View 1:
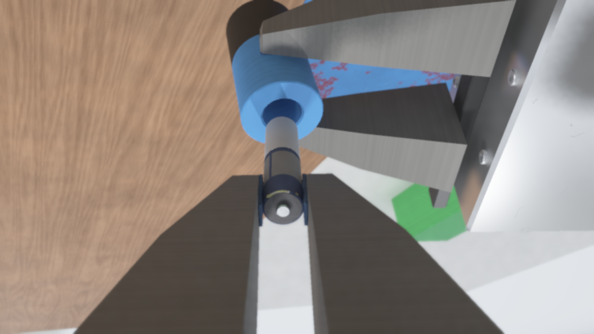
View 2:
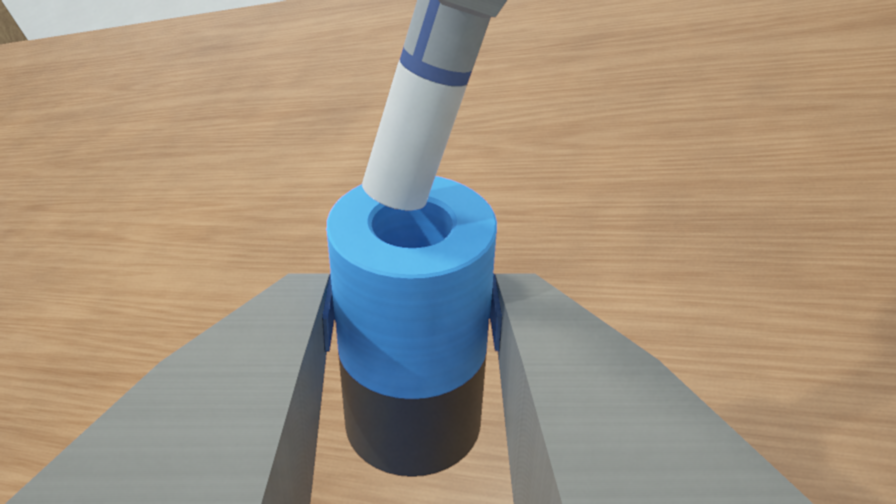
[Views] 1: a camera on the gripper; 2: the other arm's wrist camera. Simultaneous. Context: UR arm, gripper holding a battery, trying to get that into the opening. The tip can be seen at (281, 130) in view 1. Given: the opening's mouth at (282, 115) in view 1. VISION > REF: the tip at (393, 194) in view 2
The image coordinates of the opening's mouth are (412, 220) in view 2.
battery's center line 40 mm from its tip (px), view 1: (282, 199)
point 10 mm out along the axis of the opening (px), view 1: (288, 136)
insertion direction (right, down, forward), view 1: [-0.18, -0.72, 0.66]
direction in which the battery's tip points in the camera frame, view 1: [-0.03, -0.51, 0.86]
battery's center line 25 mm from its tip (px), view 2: (442, 43)
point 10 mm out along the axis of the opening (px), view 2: (412, 167)
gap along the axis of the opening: 4.2 mm
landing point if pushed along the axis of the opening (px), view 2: (394, 216)
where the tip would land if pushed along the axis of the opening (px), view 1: (279, 122)
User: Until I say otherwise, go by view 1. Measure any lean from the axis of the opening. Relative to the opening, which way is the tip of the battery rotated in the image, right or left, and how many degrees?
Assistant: Right, 6 degrees
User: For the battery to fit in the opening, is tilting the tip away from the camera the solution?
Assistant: No
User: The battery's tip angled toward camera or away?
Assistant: away
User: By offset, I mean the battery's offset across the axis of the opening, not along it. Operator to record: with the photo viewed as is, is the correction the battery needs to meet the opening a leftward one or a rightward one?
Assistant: Rightward
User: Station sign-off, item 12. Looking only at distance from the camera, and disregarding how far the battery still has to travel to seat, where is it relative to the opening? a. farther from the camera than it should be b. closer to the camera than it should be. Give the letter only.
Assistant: a
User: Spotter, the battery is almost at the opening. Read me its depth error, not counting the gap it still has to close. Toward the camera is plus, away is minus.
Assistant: -2.7 mm
